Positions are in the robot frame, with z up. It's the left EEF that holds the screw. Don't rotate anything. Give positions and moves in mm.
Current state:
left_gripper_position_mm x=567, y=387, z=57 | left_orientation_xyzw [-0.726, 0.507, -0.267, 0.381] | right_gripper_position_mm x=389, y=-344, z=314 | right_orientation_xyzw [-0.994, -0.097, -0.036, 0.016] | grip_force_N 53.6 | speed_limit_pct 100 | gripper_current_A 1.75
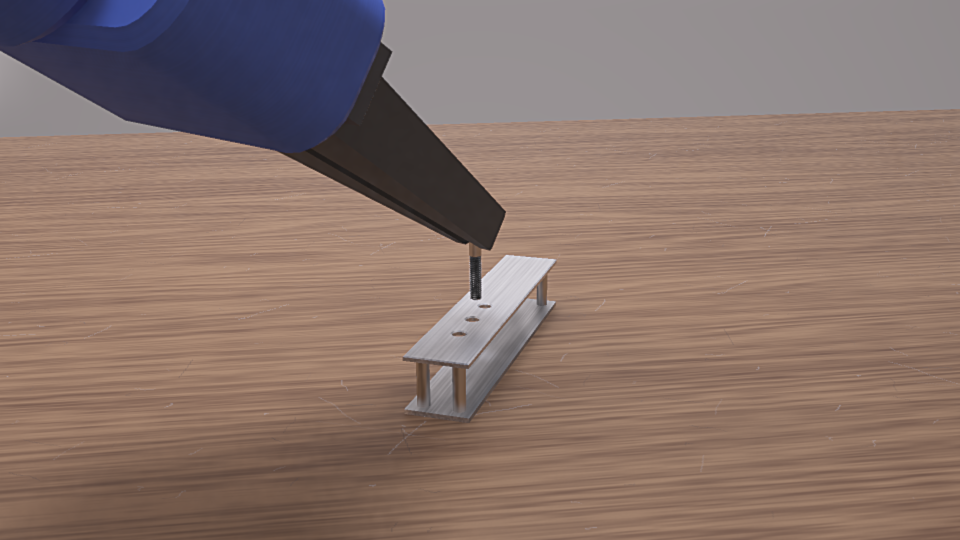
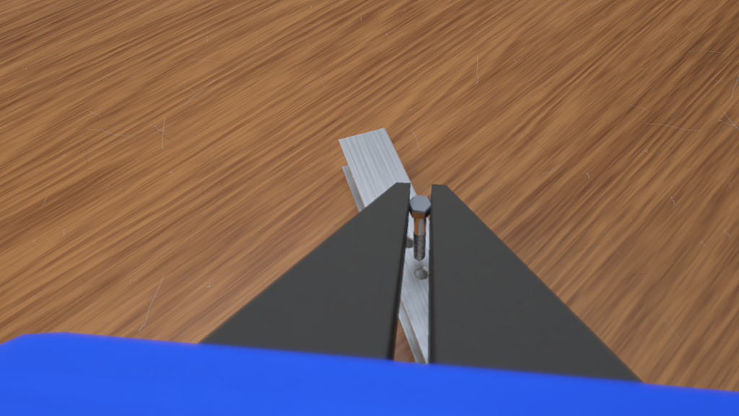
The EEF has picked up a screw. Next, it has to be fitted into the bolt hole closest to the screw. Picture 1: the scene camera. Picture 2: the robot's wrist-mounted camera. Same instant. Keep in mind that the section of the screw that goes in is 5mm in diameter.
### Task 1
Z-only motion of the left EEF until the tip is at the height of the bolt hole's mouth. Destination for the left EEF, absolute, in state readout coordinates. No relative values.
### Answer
x=567, y=387, z=50

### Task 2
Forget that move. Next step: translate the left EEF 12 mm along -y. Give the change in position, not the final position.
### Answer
x=0, y=-12, z=0
